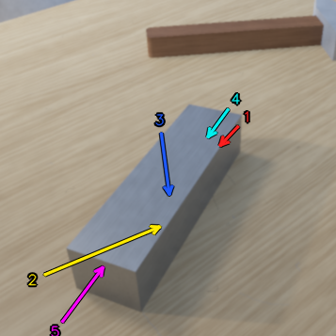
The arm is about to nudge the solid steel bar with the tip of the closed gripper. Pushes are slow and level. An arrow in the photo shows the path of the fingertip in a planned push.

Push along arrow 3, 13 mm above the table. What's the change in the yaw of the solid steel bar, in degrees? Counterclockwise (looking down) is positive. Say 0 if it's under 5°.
-13
